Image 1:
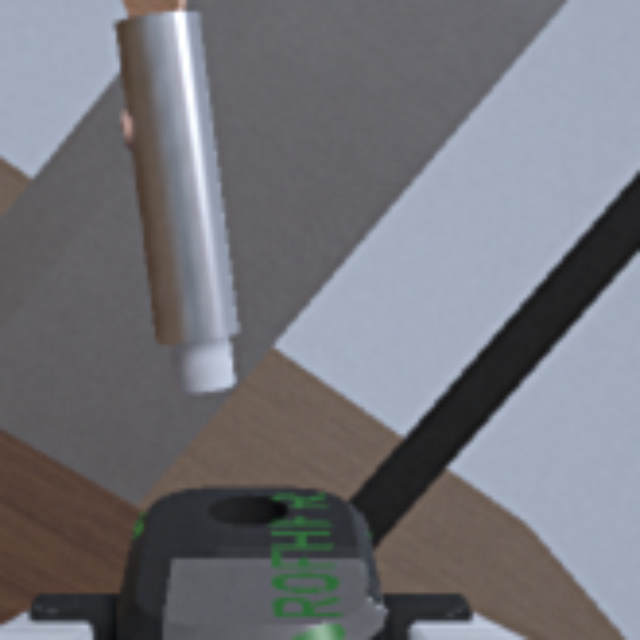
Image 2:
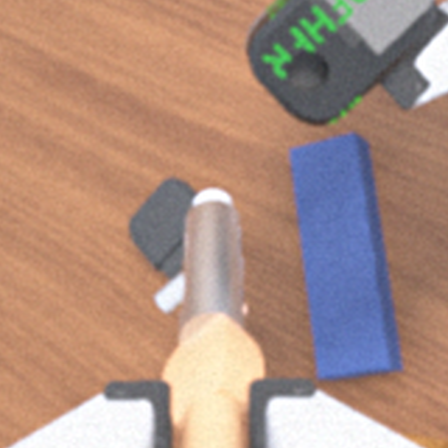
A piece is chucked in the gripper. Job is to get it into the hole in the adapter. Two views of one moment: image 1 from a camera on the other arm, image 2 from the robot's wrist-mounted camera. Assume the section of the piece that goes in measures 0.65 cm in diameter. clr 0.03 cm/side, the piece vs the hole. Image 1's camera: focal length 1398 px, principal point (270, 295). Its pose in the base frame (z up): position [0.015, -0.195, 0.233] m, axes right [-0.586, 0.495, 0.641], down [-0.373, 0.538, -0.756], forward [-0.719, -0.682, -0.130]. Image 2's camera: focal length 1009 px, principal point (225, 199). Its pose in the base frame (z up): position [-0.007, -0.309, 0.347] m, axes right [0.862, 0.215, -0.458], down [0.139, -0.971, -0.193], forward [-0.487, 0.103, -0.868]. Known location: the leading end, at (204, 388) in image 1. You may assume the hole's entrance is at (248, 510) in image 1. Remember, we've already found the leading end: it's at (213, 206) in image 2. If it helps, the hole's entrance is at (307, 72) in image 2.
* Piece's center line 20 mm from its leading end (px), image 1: (179, 199)
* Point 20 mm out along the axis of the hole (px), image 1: (249, 286)
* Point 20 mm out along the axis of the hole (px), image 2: (320, 94)
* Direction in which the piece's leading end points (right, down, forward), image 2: [-0.01, -0.45, 0.89]
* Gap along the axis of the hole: 3 mm
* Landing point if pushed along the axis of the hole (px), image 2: (212, 201)
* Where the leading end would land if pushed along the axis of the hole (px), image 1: (204, 416)

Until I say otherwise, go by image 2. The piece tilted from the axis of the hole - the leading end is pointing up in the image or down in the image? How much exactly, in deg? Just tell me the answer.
10.8° up

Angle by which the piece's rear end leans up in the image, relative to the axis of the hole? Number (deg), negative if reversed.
-10.8

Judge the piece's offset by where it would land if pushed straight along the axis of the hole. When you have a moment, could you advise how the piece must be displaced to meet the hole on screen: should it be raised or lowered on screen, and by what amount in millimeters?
Raised, 22 mm

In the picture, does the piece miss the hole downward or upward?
It misses downward in the picture.

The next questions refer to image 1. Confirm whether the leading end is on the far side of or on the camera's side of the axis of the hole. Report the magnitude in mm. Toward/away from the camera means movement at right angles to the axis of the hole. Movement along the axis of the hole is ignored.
27 mm to the far side

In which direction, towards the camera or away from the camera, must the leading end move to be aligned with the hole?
Towards
